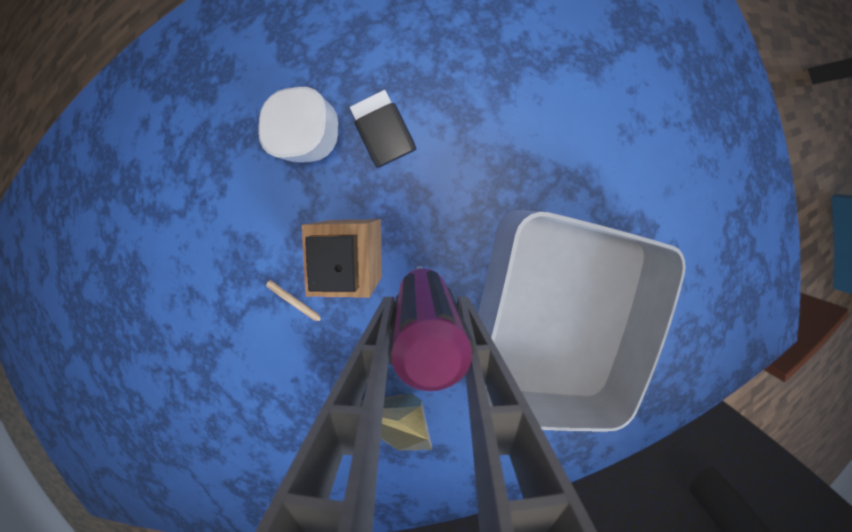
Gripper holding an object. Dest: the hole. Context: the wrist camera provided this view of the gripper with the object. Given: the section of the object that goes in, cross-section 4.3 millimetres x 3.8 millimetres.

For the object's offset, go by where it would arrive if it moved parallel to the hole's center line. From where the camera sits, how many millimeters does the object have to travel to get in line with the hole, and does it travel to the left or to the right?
44.1 mm, to the left
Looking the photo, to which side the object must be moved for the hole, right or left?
Left
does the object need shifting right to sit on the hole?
no
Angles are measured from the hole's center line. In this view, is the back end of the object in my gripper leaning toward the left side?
No
